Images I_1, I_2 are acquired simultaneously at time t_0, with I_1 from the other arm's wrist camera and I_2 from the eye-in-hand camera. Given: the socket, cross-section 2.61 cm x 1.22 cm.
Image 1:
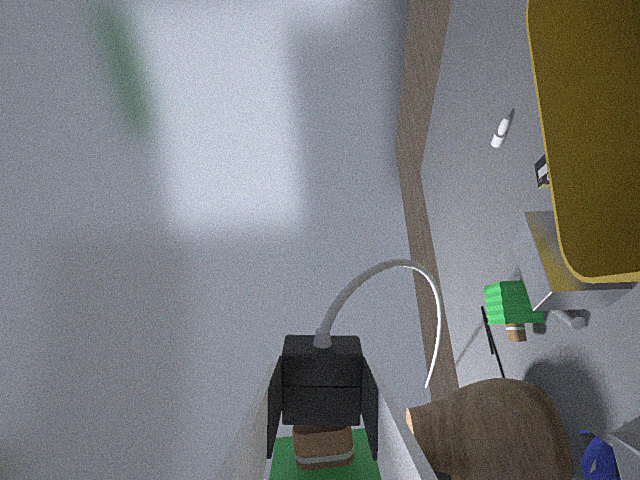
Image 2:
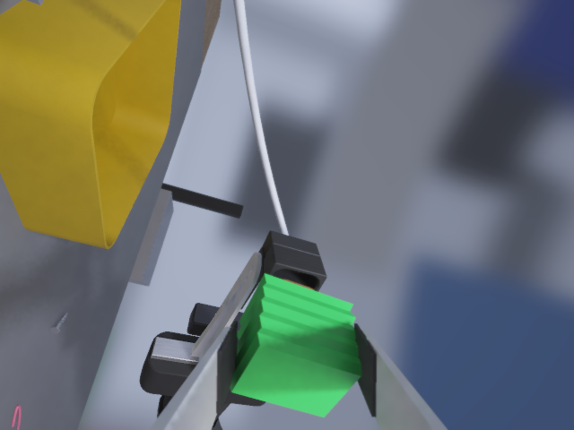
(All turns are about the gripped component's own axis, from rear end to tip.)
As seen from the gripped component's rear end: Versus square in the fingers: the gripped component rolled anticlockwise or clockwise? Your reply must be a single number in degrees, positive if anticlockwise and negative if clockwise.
-23
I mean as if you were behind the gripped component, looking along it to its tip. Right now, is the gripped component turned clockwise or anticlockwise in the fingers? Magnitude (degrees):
clockwise, 23°
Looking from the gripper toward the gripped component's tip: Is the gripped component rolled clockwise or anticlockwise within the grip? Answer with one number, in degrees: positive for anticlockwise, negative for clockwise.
-23
